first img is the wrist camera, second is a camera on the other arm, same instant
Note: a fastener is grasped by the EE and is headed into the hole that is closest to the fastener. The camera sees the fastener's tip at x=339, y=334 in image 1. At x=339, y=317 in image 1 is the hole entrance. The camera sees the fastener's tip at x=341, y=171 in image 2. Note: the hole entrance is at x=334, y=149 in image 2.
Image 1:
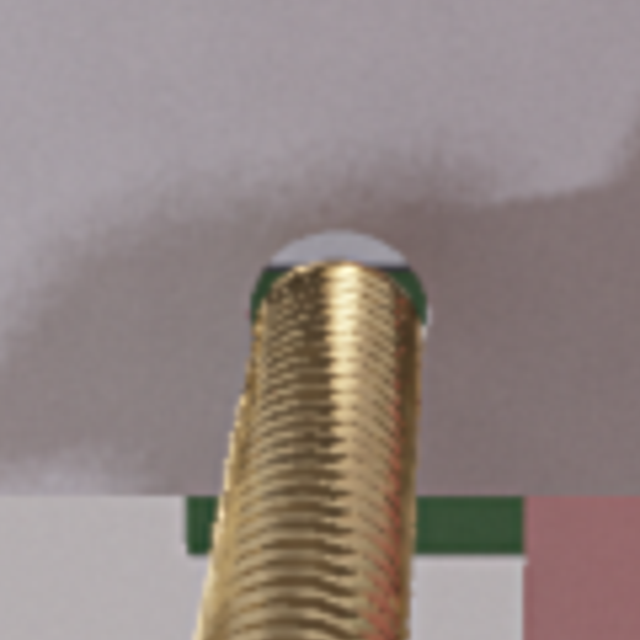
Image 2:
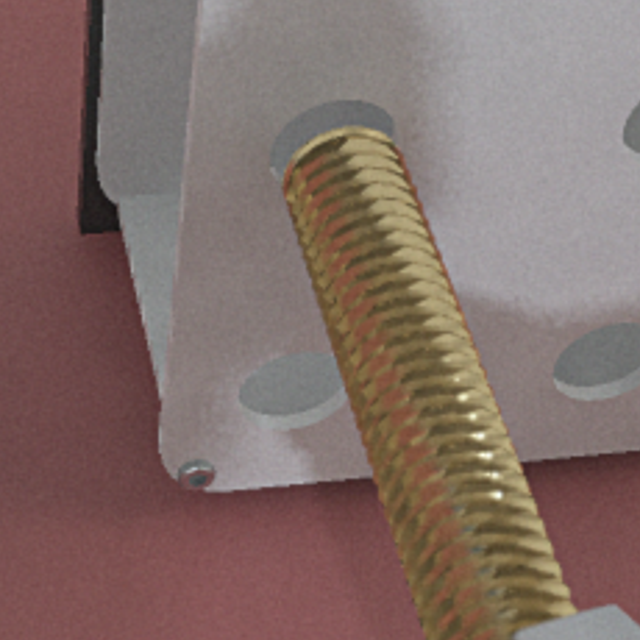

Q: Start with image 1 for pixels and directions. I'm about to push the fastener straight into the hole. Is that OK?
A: Not yet. Swing the fastener's back end 3 deg right, pivoting on its leading end. Then push it straight in.
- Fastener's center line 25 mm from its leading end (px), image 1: x=324, y=457
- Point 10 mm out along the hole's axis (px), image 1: x=339, y=361
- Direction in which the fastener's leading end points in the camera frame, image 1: [-0.02, -0.55, 0.84]
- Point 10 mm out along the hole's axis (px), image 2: x=352, y=204
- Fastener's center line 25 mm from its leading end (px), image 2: x=389, y=307
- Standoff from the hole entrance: 4 mm
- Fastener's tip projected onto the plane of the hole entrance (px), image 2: x=334, y=149
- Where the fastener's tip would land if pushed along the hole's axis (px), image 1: x=339, y=317

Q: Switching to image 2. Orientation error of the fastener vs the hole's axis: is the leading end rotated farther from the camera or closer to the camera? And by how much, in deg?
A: 3 deg farther

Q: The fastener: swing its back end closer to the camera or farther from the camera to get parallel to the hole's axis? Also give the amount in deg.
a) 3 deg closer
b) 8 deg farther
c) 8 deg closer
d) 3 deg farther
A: d
